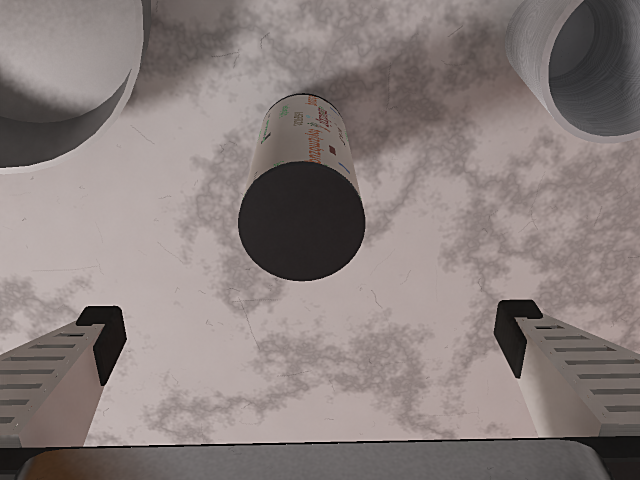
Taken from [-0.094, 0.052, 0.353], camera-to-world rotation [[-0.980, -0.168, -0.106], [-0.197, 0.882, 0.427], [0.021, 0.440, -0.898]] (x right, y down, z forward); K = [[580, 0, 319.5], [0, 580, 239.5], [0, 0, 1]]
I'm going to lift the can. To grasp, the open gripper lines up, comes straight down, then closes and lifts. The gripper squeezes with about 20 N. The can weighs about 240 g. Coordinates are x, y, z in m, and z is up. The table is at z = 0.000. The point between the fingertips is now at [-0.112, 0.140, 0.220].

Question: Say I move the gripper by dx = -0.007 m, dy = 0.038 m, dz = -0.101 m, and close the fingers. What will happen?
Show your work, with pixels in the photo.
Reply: Open fingertips: [197, 266] and [418, 263]
Their height above the table: 0.119 m
Way in: clear.
The fingers overlap it by 0.015 m from their tips.
They meet a corner or a slope.
That's too steep for friction to hold.
Answer: It slips out as the fingers close.

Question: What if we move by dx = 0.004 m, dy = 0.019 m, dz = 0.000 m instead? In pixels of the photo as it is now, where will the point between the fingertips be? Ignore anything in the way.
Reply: [285, 374]

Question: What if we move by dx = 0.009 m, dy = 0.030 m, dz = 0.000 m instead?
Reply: [262, 400]
